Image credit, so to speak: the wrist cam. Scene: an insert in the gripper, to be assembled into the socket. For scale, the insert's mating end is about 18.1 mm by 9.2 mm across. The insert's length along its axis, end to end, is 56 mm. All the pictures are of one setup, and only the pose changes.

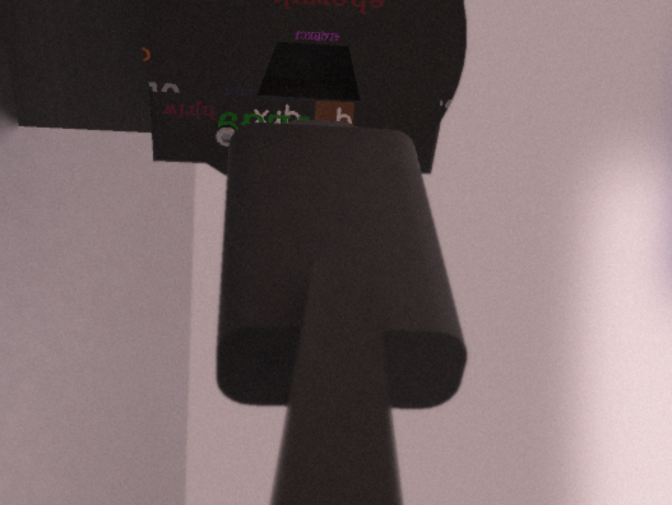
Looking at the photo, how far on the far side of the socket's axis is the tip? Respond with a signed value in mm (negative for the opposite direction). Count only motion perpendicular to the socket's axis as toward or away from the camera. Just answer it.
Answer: 0
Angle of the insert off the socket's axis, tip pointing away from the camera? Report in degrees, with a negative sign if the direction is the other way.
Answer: 0.0
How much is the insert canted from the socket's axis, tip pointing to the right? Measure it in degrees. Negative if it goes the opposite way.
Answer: 0.0
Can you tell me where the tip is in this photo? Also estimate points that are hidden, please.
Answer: (319, 138)
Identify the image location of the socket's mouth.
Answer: (310, 71)
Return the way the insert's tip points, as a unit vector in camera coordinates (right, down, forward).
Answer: [-0.05, -0.68, 0.73]

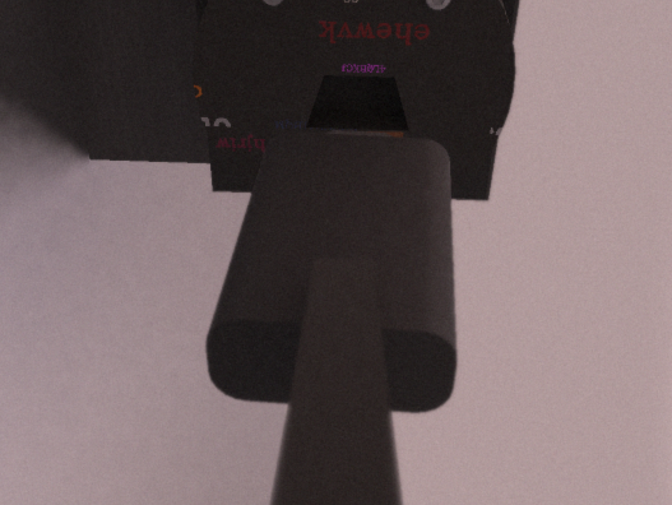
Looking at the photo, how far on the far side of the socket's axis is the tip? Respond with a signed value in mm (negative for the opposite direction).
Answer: -2
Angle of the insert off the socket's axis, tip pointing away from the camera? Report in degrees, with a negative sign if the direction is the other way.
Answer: 1.2
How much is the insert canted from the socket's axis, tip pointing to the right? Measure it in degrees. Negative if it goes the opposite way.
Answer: 2.4
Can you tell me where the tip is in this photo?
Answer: (359, 148)
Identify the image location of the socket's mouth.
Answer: (358, 103)
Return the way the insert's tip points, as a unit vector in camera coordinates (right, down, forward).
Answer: [0.09, -0.65, 0.76]

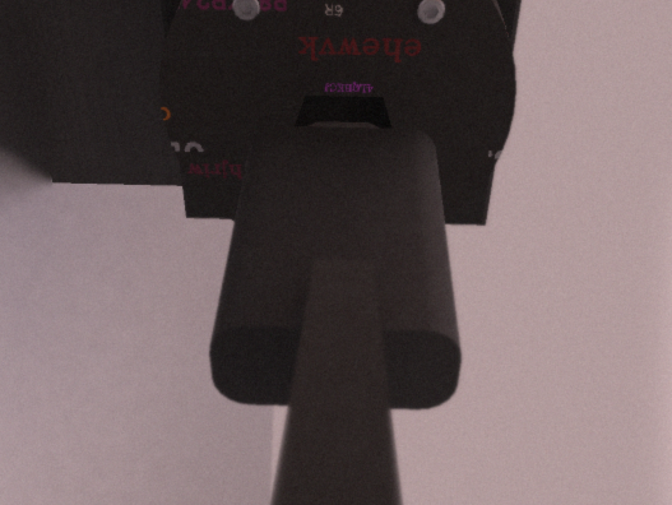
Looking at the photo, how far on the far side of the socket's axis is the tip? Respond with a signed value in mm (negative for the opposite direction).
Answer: 0
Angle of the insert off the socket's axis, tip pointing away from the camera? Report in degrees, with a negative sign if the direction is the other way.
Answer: 0.0
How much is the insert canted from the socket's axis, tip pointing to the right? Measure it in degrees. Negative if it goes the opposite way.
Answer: 0.0
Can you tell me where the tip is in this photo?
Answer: (342, 139)
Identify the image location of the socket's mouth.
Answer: (343, 125)
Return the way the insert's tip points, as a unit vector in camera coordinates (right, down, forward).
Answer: [0.03, -0.67, 0.74]

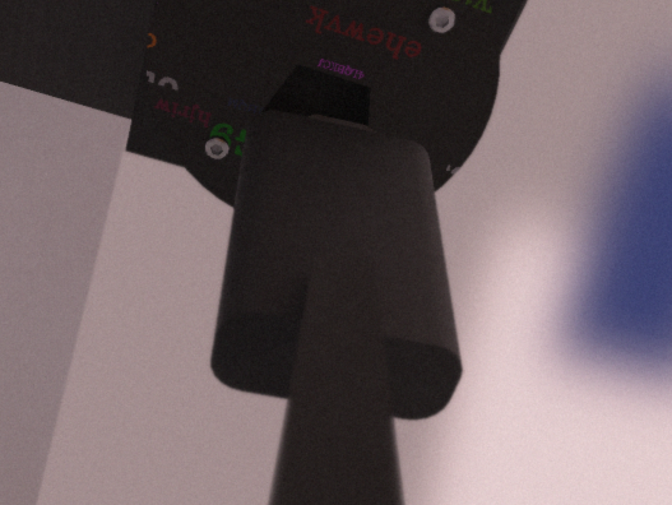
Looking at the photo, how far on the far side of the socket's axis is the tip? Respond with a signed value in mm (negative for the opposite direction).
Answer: 2
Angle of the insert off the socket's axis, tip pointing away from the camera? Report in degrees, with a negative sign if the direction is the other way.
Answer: 0.4
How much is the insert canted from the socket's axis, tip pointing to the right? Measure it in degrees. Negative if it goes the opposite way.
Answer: 1.0
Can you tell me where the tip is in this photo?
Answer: (335, 136)
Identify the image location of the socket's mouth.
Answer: (324, 103)
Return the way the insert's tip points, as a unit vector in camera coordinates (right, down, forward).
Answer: [0.01, -0.68, 0.73]

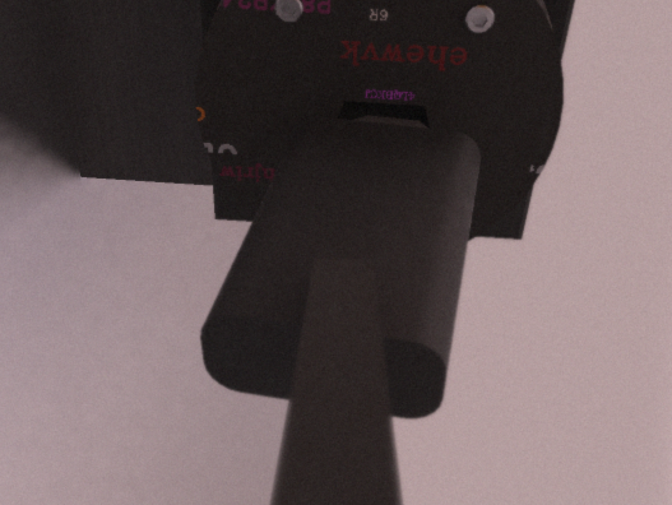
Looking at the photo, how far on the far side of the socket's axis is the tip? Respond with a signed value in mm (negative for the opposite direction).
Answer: 0
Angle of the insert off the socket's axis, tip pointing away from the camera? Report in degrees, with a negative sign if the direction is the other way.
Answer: -1.0
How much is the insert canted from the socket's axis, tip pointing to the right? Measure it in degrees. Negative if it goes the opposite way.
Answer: 7.8
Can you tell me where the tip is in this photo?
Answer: (392, 135)
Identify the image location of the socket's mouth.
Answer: (382, 133)
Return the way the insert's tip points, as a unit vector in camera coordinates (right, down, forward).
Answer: [0.21, -0.68, 0.71]

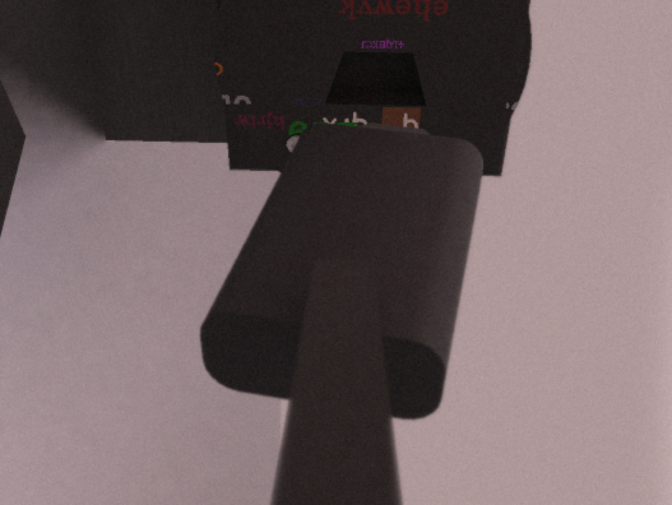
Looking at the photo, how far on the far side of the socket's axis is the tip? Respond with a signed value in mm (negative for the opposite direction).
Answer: -2
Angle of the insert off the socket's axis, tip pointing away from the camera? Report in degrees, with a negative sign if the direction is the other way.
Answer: 1.2
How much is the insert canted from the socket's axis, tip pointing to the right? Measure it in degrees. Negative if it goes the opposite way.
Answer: 11.0
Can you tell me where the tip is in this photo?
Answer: (396, 143)
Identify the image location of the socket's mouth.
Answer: (376, 79)
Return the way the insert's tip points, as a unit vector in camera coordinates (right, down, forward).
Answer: [0.22, -0.66, 0.72]

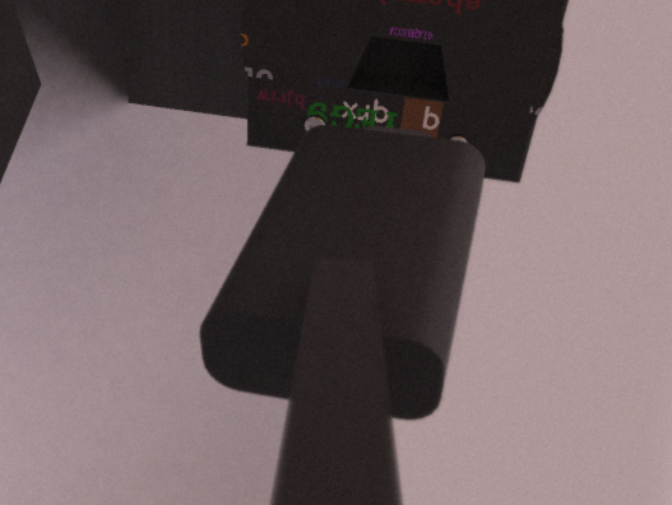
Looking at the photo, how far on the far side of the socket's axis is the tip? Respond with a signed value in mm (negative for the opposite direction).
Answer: 1
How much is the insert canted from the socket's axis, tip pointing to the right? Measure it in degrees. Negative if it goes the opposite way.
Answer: 6.1
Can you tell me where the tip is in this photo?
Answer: (398, 146)
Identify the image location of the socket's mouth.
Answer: (402, 68)
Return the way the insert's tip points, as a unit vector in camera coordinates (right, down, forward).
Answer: [0.23, -0.65, 0.72]

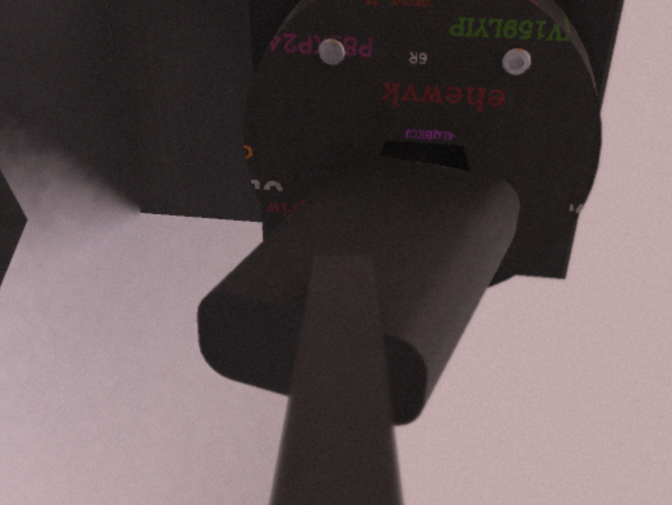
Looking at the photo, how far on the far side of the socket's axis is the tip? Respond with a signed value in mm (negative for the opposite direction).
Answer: 1
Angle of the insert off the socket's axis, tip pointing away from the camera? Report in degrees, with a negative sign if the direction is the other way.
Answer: 4.3
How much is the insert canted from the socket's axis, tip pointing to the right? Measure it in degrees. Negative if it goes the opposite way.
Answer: 13.9
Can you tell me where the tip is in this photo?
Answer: (440, 184)
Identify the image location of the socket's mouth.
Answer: (422, 171)
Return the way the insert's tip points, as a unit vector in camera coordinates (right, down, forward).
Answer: [0.39, -0.53, 0.76]
